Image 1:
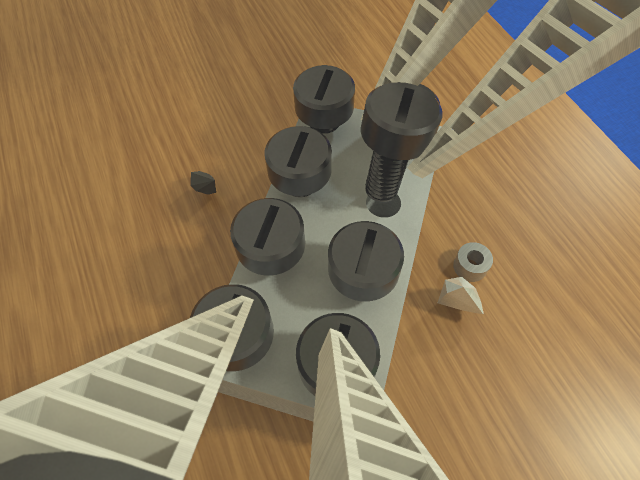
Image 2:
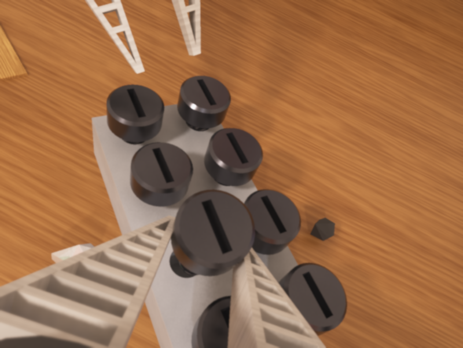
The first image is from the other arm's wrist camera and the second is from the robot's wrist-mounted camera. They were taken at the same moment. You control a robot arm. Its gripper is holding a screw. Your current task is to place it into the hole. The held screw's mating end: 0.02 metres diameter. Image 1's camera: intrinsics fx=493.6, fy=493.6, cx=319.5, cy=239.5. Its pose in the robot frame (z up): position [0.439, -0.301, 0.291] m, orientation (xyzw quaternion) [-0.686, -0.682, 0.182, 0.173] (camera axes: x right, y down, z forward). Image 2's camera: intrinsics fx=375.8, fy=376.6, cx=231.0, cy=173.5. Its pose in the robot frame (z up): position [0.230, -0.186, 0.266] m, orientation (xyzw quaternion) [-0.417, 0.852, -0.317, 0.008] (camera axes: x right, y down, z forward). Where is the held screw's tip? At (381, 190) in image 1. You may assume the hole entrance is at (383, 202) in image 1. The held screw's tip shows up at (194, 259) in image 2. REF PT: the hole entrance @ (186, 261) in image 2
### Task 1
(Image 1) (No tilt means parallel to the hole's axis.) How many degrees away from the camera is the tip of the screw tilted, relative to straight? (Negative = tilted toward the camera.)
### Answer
-6.3°
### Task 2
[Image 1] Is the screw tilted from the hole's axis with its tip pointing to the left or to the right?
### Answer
left
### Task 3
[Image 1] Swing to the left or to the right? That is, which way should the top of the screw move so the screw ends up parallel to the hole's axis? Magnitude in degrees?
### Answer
left, 4.1°
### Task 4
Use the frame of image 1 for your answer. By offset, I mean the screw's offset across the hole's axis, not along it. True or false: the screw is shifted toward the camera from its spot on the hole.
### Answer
False
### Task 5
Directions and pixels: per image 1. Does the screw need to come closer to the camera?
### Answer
Yes.
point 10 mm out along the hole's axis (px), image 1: (385, 193)
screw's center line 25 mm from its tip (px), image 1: (389, 160)
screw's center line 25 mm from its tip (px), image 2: (201, 248)
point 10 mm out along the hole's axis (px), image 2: (189, 255)
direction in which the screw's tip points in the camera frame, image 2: [-0.24, 0.44, 0.87]
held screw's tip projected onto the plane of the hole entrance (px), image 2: (192, 264)
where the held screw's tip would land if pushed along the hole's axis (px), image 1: (379, 197)
